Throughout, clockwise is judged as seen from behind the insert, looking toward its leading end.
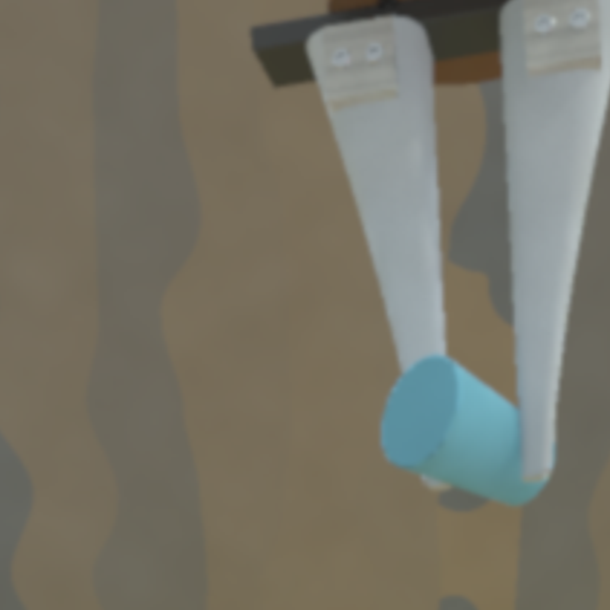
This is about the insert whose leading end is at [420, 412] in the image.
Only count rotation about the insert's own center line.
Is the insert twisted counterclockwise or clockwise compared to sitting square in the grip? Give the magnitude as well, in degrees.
counterclockwise, 31°

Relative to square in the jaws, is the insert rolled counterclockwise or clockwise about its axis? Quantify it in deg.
counterclockwise, 31°

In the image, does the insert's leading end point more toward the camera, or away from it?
toward
